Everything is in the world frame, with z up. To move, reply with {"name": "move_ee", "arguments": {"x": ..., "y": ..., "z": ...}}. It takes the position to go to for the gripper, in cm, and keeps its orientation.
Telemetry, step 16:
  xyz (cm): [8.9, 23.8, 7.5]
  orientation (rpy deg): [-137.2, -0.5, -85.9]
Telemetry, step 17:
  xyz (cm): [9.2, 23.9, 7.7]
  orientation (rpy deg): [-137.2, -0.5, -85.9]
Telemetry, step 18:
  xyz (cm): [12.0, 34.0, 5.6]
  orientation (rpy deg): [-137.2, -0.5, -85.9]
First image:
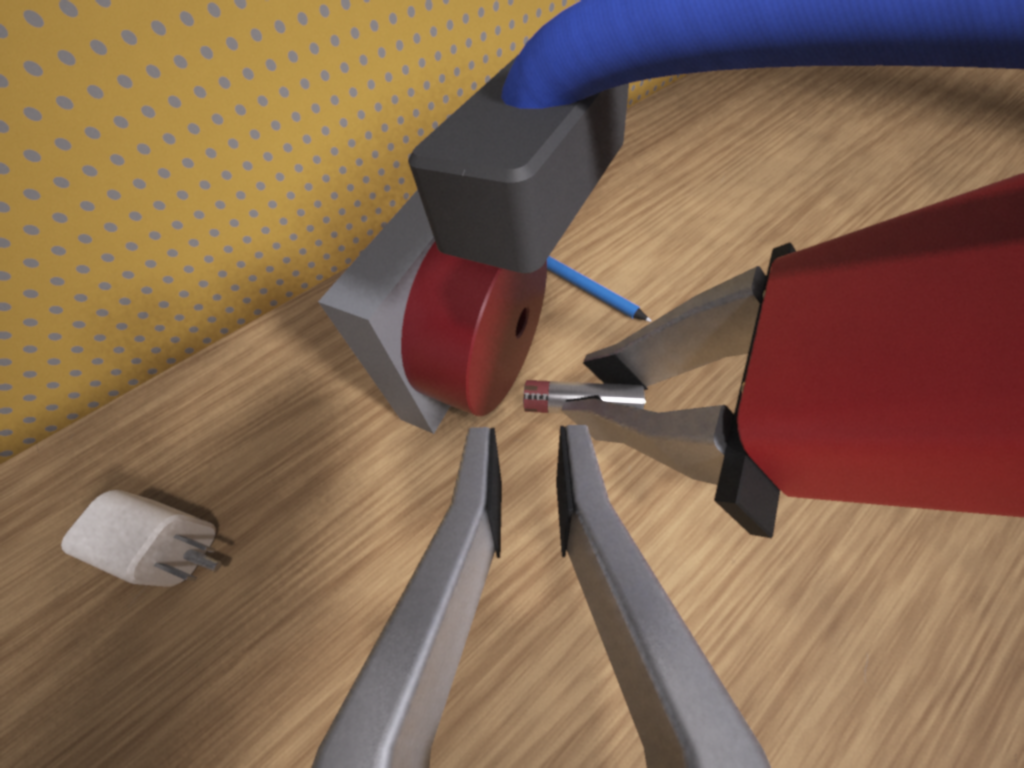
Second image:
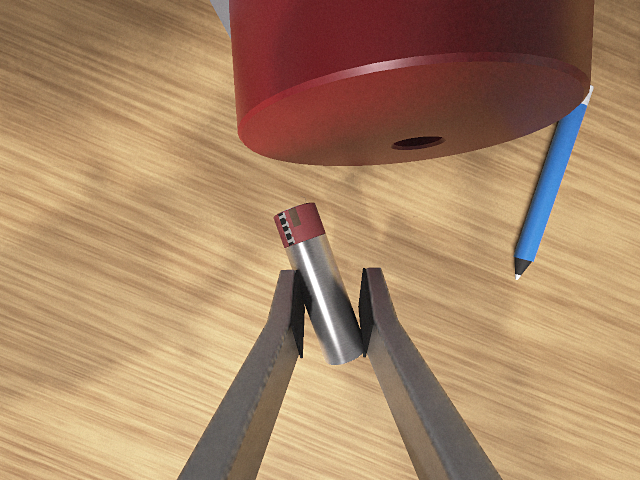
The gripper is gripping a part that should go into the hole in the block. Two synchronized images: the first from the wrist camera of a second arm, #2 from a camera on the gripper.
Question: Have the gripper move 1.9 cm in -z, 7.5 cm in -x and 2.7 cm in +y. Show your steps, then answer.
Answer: Now at [12.0, 34.0, 5.6]
Move by [-7.5, 2.7, -1.9]
x: 12.0 - 7.5 = 4.5
y: 34.0 + 2.7 = 36.7
z: 5.6 - 1.9 = 3.7
So: {"name": "move_ee", "arguments": {"x": 4.5, "y": 36.7, "z": 3.7}}
